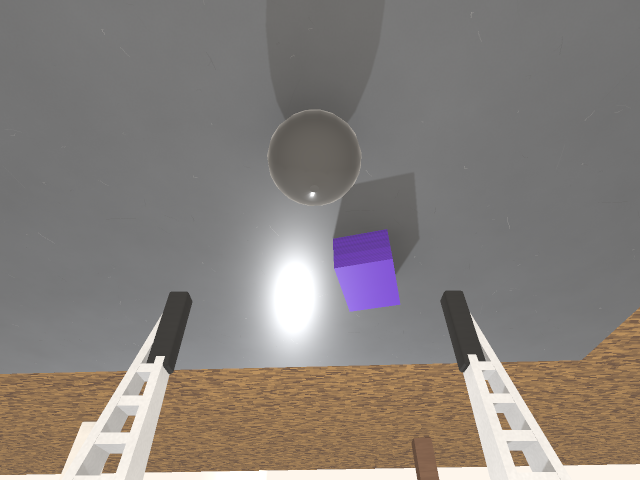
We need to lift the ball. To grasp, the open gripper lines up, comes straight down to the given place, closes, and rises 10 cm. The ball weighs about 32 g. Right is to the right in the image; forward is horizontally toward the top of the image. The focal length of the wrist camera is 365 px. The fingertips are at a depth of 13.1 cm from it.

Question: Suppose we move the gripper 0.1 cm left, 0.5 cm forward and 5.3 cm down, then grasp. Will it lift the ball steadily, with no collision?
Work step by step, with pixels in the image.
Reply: Open fingertips: (213, 190) and (414, 190)
Their height above the table: 5.0 cm
Way in: clear.
Between the pads: nothing. They close 0.3 cm short of it.
Answer: No.

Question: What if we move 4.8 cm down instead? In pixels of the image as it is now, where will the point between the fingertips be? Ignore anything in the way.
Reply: (316, 206)

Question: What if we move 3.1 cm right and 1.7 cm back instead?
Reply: (396, 320)

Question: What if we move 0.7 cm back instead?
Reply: (316, 306)

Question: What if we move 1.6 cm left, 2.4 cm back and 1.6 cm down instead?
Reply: (280, 295)
